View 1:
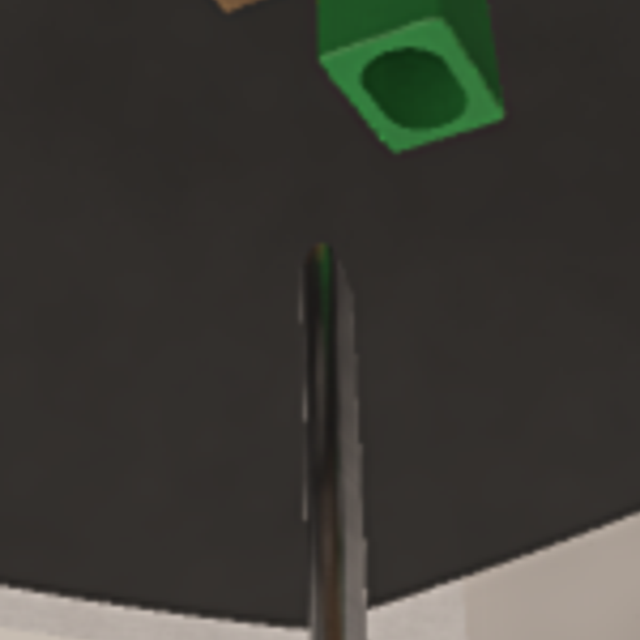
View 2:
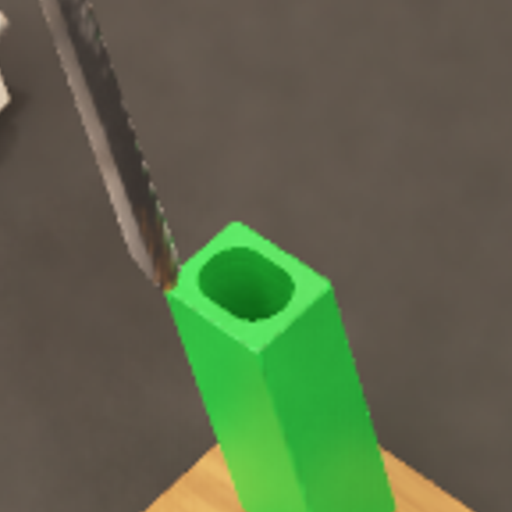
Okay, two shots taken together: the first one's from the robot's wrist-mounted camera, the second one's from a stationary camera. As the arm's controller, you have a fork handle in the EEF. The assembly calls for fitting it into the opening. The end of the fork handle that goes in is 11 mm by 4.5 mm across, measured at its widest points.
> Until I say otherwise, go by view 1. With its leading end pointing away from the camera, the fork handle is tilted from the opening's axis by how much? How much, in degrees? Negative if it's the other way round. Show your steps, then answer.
Leading end at [326, 257]
30 mm back along its center line: [333, 474]
If it were straight, that would be at [333, 479]
The difference has a component of 3.9 px toward the camera
At about 2.81 px/mm, that's 3.9 / 2.81 = 1.4 mm
Its rear end leans asin(1.4 / 30) = 3° that way, so its leading end points away from the camera
So: 3

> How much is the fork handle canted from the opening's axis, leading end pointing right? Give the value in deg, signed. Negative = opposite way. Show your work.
Leading end at [326, 257]
30 mm back along its center line: [333, 474]
If it were straight, that would be at [333, 479]
The difference has a component of 1.4 px right
At about 8.62 px/mm, that's 1.4 / 8.62 = 0.2 mm
Its rear end leans asin(0.2 / 30) = 0° that way
So: 0

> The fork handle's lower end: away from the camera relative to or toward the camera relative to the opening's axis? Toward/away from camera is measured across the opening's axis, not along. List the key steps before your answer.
View 1: leading end at [326, 257], opening at [415, 90]
View 2: leading end at [162, 278], opening at [245, 283]
Let g be the gap along the axis, d the offset away from view 1's camera, and s the offset to the right in view 1
s ≈ -13.0 mm
In view 1 it looks 20.2 mm out along the axis: 0.79 g + 0.62 d + 0.03 s = 20.2
In view 2 it looks 5.0 mm out along the axis: 0.68 g - 0.73 d + 0.08 s = 5.0
Solving: g = 18.8 mm, d = 9.2 mm
So: Away

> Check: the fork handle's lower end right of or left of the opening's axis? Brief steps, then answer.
Leading end at [326, 257], opening at [415, 90]
Gap along the axis ≈ 18.9 mm
Pushed straight in, it lands at [322, 138]
Its miss has a component of 96.4 px left
Scale that way ≈ 7.44 px/mm
Offset = 96.4 / 7.44 = 13.0 mm
So: Left
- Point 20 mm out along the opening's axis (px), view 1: [427, 220]
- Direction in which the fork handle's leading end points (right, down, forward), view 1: [-0.02, -0.80, 0.60]
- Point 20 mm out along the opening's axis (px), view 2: [218, 200]
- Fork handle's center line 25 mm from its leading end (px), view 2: [121, 162]
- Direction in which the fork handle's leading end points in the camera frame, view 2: [0.17, 0.79, 0.58]
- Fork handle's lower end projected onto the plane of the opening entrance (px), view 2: [190, 356]

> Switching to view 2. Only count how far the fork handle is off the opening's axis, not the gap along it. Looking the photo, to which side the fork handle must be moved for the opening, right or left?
Right

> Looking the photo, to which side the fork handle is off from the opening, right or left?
Left
